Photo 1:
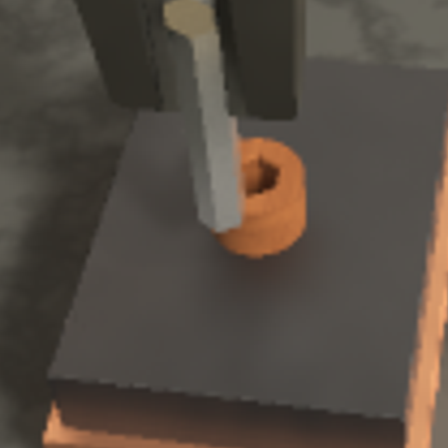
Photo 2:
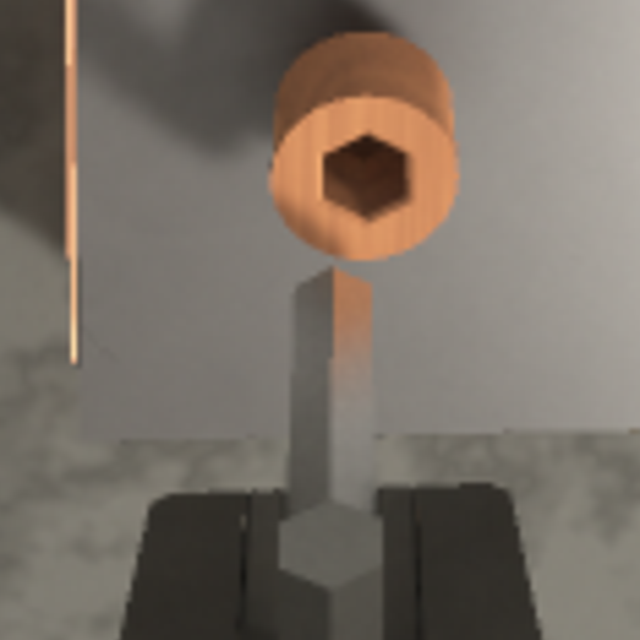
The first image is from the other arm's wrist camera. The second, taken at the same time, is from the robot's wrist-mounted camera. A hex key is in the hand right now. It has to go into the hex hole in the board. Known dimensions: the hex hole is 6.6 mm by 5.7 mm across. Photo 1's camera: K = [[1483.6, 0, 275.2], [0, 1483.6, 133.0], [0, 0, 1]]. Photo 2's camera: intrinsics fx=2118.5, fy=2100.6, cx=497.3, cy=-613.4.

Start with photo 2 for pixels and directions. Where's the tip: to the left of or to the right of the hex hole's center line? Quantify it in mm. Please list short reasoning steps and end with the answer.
Tip at (332, 301), hex hole at (365, 178)
Gap along the axis ≈ 1.6 mm
Pushed straight in, it lands at (332, 286)
Its miss has a component of 32.7 px to the left
Scale that way ≈ 14.96 px/mm
Offset = 32.7 / 14.96 = 2.2 mm
=> left, 2.2 mm

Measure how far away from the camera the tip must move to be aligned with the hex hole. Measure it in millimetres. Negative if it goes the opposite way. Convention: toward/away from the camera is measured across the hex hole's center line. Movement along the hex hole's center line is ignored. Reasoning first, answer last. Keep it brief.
Photo 2: tip at (332, 301), hex hole at (365, 178)
Photo 1: tip at (223, 215), hex hole at (253, 175)
Let g be the gap along the axis, d the offset away from photo 2's camera, and s the offset to the right in photo 2
s ≈ -2.2 mm
In photo 2 it looks 7.6 mm out along the axis: 0.56 g + 0.83 d + 0.01 s = 7.6
In photo 1 it looks -4.4 mm out along the axis: 0.67 g - 0.72 d - 0.18 s = -4.4
Solving: g = 1.6 mm, d = 8.1 mm
=> -8.1

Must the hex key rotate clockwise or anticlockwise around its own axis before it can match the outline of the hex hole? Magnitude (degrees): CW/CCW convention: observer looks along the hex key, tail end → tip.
clockwise, 1 degree
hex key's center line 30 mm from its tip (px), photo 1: (199, 29)
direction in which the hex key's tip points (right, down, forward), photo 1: [0.06, 0.69, 0.72]
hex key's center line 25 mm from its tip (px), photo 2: (330, 596)
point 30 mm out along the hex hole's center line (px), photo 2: (370, 516)
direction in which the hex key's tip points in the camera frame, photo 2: [-0.07, -0.24, 0.97]
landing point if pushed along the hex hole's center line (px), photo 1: (224, 224)

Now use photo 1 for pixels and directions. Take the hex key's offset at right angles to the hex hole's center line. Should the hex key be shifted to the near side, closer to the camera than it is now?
No
